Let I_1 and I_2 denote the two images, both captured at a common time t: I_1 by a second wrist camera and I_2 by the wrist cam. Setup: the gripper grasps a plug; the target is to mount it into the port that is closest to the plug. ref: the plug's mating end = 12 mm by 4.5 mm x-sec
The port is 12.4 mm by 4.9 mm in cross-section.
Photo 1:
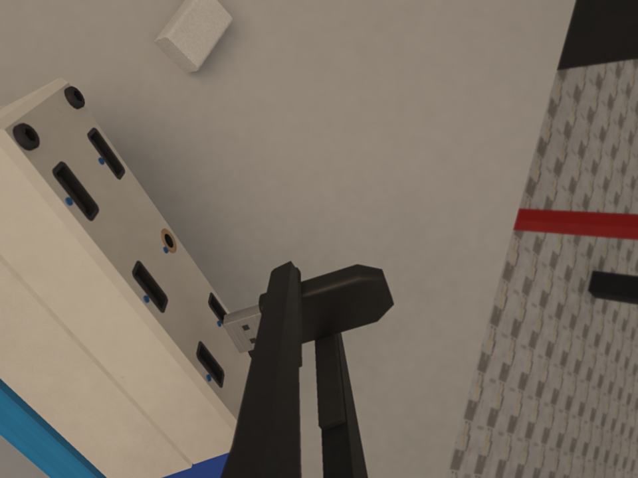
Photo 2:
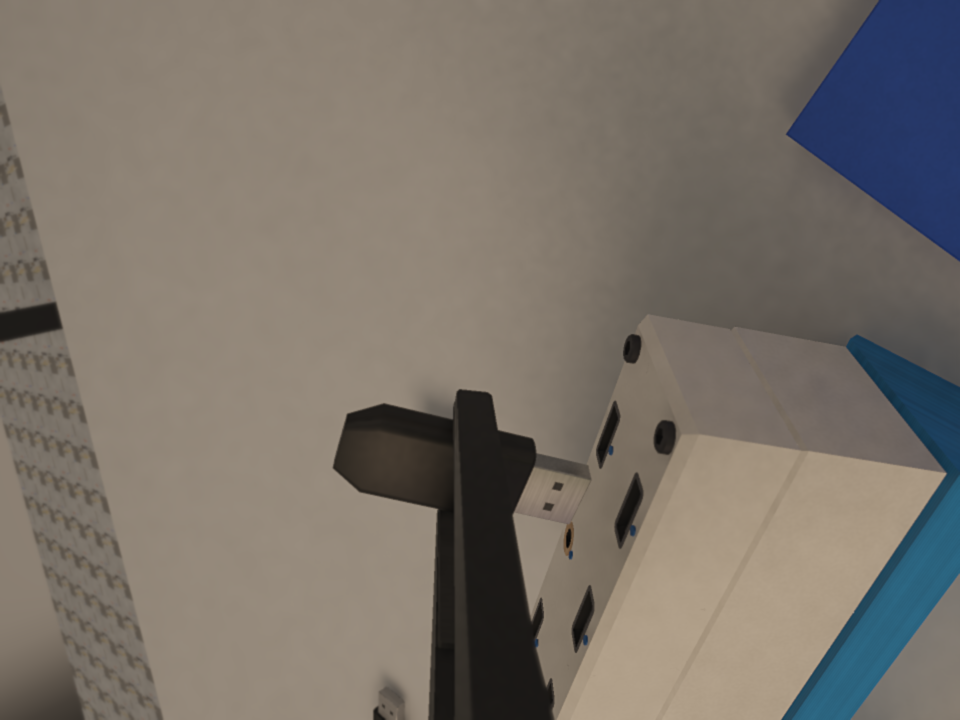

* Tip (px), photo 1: (232, 334)
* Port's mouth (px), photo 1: (210, 364)
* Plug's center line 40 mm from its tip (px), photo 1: (363, 294)
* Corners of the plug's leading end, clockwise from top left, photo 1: (224, 314), (240, 343), (239, 354), (222, 324)
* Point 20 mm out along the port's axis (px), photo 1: (273, 341)
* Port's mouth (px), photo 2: (628, 510)
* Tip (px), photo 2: (579, 495)
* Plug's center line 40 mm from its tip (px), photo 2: (378, 449)
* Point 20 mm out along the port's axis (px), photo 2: (525, 495)
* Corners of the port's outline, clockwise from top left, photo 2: (636, 477), (641, 495), (620, 543), (616, 525)
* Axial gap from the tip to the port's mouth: 8 mm
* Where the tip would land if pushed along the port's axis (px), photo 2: (618, 500)
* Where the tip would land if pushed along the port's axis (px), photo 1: (208, 343)

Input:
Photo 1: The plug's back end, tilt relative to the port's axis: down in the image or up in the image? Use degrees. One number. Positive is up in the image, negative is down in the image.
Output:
-4

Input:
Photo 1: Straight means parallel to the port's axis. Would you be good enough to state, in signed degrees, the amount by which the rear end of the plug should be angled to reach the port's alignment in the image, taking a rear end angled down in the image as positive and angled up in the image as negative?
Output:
-4°

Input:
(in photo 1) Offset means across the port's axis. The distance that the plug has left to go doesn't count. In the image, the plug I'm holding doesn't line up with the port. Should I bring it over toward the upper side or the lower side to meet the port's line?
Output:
lower

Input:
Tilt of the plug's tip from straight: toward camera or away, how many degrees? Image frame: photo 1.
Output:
Toward, 3°

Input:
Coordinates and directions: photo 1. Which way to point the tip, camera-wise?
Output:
Away from the camera.

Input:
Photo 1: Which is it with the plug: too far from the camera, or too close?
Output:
Too far from the camera, 3 mm.
